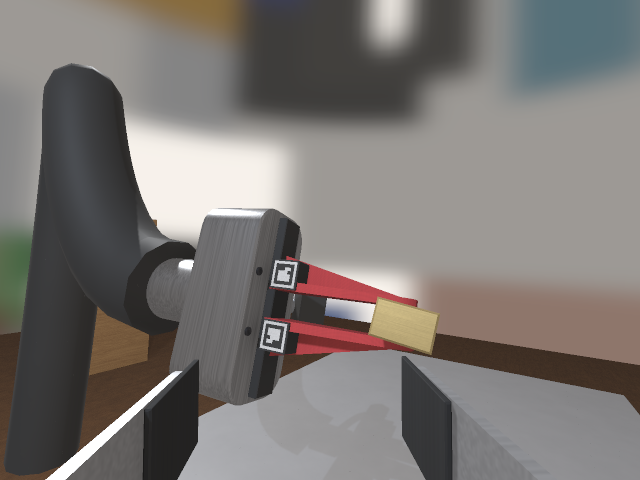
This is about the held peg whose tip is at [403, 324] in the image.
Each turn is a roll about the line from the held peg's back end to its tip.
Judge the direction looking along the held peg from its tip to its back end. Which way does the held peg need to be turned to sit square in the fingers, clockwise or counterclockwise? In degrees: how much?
counterclockwise, 8 degrees
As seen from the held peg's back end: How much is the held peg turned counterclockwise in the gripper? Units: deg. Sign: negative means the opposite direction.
8
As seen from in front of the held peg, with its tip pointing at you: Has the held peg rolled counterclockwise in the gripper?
no
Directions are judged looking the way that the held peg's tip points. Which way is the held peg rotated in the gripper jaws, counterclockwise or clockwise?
counterclockwise
